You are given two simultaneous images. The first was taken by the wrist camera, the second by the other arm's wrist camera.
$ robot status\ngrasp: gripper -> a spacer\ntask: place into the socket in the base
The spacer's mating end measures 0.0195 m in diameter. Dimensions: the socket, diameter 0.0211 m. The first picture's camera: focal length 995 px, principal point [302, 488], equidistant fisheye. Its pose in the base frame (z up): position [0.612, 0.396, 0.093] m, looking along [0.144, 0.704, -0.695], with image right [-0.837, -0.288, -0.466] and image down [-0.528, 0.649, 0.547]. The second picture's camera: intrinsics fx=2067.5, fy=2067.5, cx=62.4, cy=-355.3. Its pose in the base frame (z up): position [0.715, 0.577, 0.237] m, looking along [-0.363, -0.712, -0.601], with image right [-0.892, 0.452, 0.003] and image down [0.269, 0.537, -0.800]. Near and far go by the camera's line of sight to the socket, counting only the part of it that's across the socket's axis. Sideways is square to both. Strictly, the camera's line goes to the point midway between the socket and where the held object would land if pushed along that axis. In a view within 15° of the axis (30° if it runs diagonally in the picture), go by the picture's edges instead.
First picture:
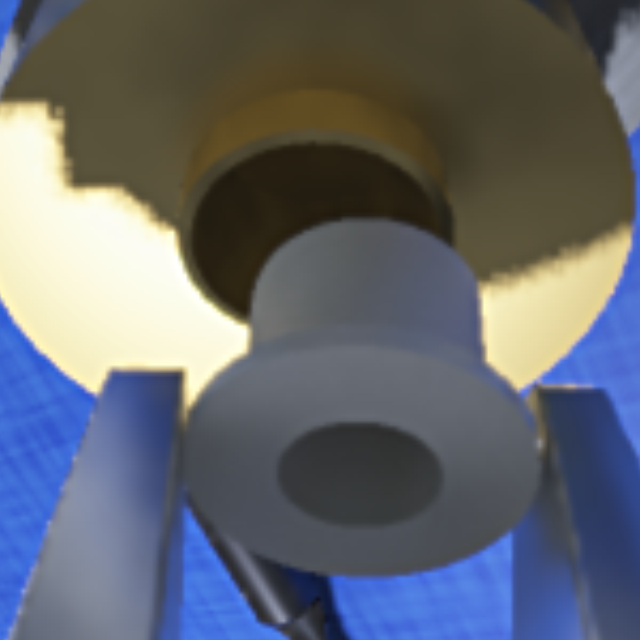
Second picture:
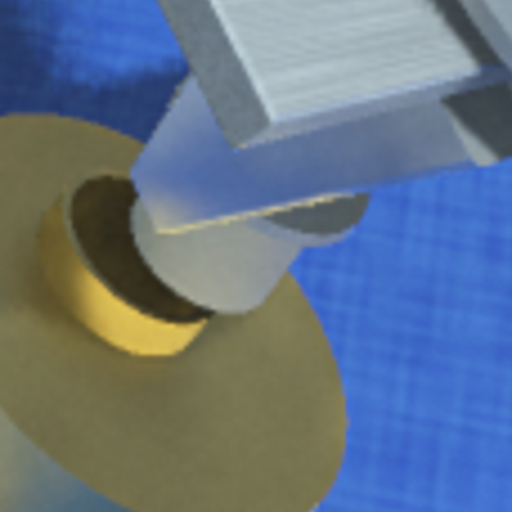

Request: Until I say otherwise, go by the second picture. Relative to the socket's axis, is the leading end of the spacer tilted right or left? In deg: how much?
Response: 4° right

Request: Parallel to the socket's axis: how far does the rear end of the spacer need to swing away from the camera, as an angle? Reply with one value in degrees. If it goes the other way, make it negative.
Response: 3

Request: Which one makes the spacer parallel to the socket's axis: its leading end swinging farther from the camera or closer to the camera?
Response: Closer

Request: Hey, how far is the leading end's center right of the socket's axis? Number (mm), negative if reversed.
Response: 5.6
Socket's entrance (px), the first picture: [315, 244]
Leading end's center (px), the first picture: [367, 311]
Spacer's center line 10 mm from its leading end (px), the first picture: [363, 395]
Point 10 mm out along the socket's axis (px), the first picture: [316, 328]
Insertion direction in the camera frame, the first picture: [0.00, -0.81, 0.59]
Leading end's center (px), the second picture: [201, 246]
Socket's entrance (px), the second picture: [143, 244]
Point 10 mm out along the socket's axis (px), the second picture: [187, 191]
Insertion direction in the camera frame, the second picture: [-0.51, 0.76, 0.41]
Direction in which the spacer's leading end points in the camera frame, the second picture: [-0.44, 0.78, 0.44]
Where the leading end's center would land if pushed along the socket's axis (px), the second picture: [187, 264]
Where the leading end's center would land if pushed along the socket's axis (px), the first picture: [365, 284]
